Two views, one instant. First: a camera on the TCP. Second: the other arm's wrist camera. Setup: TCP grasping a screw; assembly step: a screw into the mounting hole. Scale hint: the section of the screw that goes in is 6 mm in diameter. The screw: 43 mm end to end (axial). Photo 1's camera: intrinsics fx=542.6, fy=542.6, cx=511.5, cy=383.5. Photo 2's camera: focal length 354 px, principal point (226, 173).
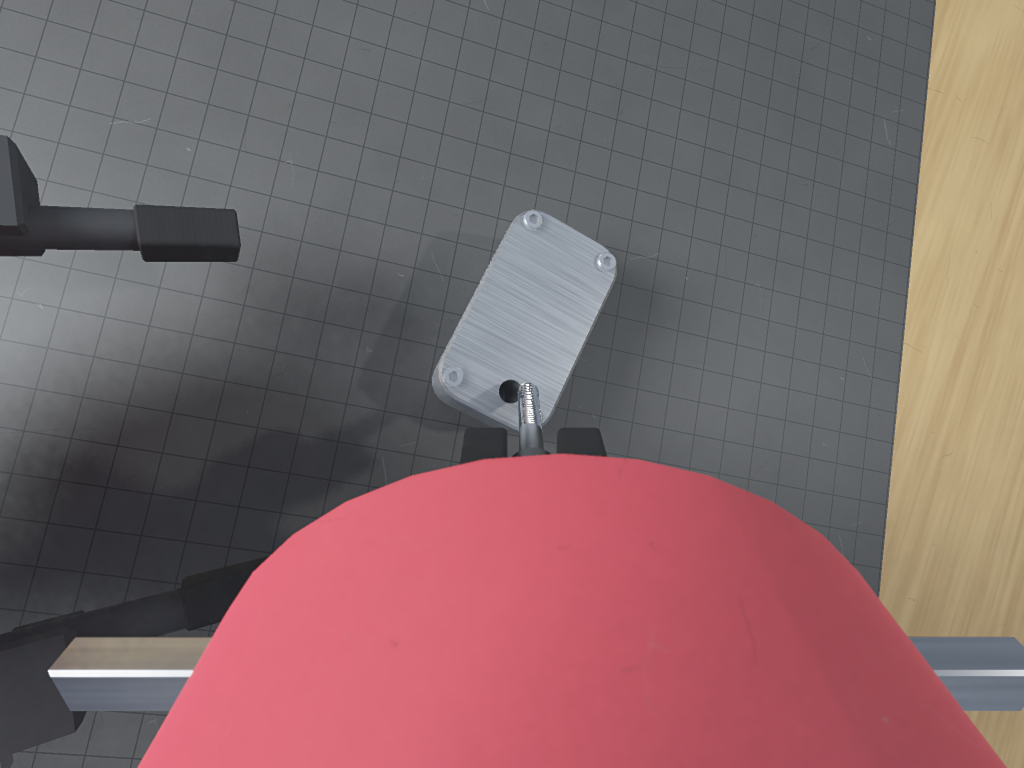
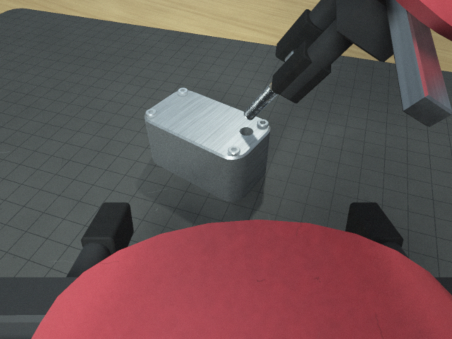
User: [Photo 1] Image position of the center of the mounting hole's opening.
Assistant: (510, 391)
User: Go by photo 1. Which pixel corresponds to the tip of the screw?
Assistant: (528, 391)
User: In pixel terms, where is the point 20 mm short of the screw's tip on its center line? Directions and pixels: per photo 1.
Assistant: (530, 427)
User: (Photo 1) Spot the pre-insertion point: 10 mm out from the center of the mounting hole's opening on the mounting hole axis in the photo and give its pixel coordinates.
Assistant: (517, 389)
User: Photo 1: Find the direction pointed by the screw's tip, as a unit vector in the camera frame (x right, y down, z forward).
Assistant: [0.00, -0.44, 0.90]
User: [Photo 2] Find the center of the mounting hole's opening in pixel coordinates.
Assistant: (246, 131)
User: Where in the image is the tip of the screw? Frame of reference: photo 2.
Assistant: (248, 115)
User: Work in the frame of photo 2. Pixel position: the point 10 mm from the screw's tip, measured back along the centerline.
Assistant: (259, 104)
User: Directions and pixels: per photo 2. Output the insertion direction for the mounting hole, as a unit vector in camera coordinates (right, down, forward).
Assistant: [0.00, 0.71, 0.70]
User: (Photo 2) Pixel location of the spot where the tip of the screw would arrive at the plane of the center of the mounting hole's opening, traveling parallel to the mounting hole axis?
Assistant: (247, 127)
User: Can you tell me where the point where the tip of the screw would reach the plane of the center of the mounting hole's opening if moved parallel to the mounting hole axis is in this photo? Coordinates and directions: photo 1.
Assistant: (522, 392)
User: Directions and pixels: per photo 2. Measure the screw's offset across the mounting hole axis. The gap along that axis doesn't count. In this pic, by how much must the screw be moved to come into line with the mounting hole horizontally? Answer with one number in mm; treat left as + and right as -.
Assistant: +1 mm
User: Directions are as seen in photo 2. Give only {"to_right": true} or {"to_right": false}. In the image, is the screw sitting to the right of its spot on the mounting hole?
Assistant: {"to_right": true}
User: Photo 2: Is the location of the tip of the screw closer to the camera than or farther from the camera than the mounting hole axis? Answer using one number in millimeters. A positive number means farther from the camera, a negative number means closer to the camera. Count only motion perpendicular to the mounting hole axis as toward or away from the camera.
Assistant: 4
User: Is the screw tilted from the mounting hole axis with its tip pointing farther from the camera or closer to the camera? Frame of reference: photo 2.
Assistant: farther
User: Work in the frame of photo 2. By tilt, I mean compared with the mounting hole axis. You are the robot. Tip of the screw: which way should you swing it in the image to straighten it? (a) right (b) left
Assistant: a
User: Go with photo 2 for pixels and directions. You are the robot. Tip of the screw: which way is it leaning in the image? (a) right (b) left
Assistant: b
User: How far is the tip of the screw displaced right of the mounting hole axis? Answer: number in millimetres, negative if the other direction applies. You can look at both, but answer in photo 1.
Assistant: 4
